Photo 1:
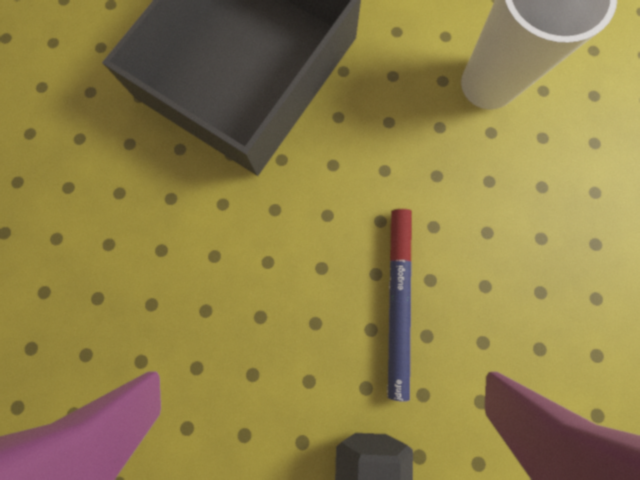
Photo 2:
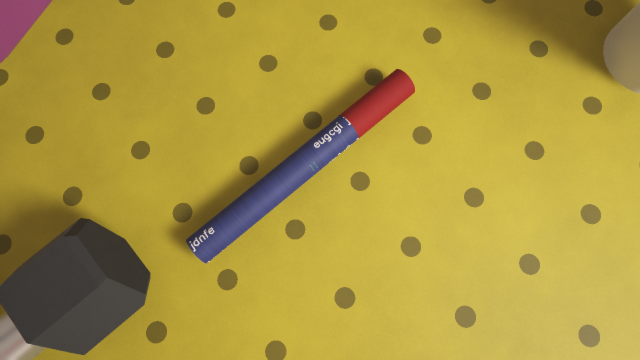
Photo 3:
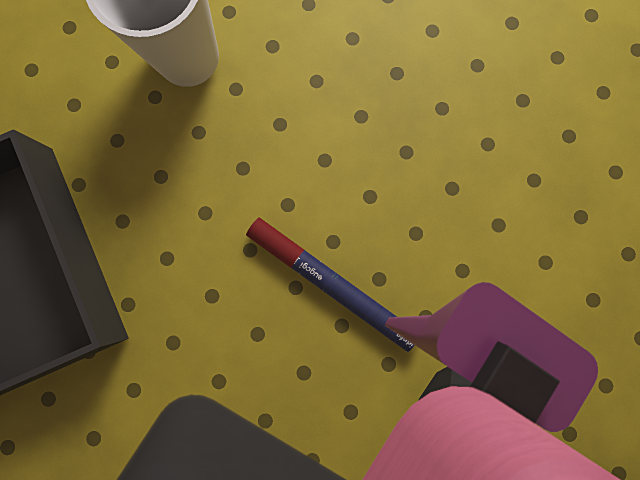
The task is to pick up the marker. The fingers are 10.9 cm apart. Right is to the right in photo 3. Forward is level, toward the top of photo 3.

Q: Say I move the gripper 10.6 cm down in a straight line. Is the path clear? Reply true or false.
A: true
